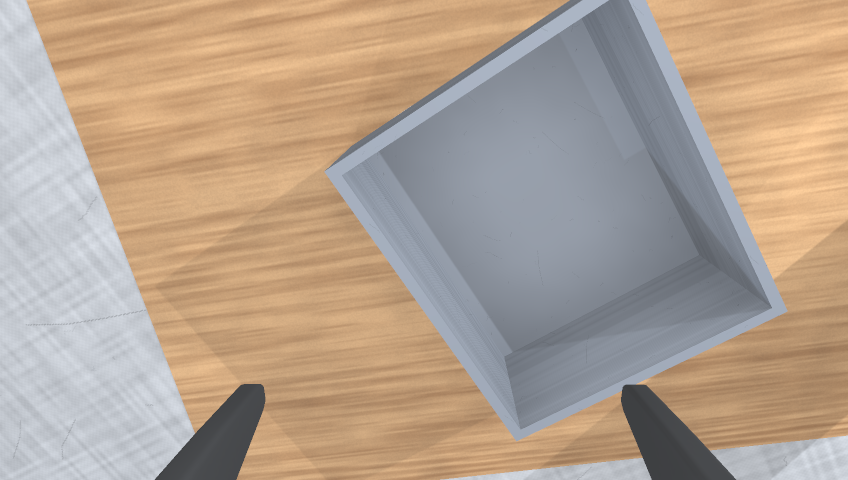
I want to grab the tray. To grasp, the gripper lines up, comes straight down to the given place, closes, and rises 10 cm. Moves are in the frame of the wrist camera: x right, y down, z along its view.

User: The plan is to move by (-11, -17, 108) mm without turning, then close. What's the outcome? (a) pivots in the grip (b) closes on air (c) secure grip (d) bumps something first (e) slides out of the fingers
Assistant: c
